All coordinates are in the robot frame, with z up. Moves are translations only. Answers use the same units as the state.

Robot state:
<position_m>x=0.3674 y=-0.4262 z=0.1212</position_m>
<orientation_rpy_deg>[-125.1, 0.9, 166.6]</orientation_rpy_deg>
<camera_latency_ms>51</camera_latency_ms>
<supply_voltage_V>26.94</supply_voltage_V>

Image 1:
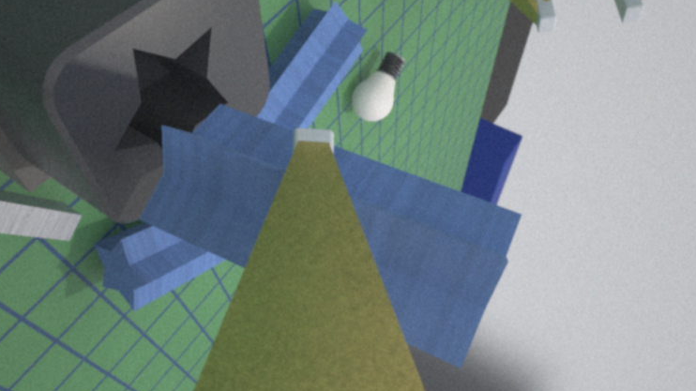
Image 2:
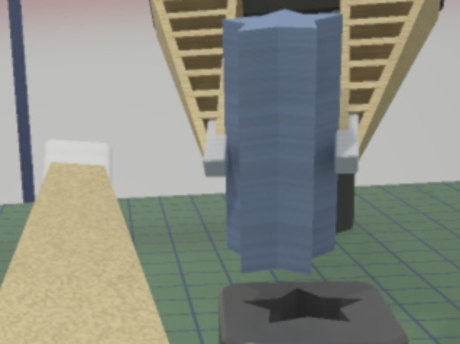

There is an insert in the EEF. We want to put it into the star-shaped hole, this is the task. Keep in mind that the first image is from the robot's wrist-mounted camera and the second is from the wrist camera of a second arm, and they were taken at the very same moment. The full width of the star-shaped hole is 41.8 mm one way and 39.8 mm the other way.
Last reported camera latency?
51 ms
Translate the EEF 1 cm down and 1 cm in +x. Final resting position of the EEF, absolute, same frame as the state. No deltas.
x=0.3774 y=-0.4262 z=0.1112
